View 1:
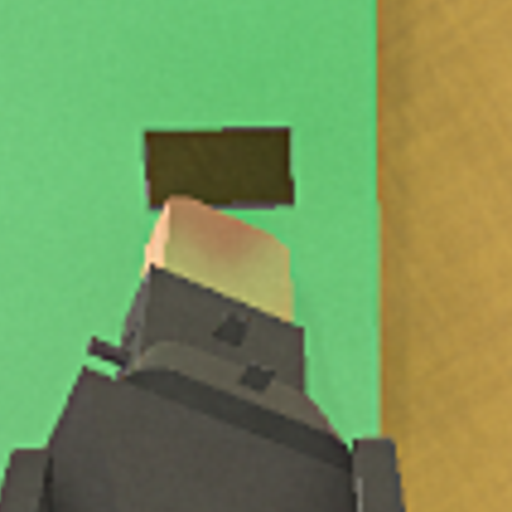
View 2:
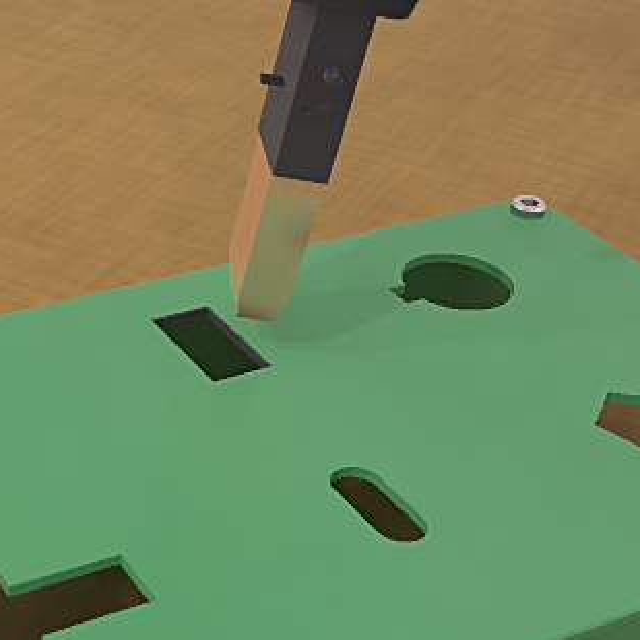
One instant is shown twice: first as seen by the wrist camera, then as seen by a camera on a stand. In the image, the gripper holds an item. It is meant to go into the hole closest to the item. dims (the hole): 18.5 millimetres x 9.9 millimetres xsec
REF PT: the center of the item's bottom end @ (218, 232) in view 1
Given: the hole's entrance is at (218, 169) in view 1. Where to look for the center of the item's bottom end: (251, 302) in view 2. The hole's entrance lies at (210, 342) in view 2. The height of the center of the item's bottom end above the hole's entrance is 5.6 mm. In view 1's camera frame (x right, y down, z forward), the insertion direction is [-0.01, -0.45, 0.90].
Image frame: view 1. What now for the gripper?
Swing the item's tail end 3° left and 9° towards the camera, pivoting on its tip. Twist it 27° counterclockwise, as seen from its tail end. Move the item 1 mm left and 6 mm towards the camera. Then push it straight in.
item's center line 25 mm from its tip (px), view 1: (214, 328)
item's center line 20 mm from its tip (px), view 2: (284, 181)
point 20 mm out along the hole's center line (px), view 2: (224, 226)
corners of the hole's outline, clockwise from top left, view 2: (153, 319), (206, 307), (270, 365), (214, 380)
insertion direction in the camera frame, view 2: [-0.02, 0.78, 0.62]
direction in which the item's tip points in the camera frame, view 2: [-0.15, 0.82, 0.55]
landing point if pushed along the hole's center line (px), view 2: (246, 333)
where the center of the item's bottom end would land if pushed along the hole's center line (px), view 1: (220, 219)
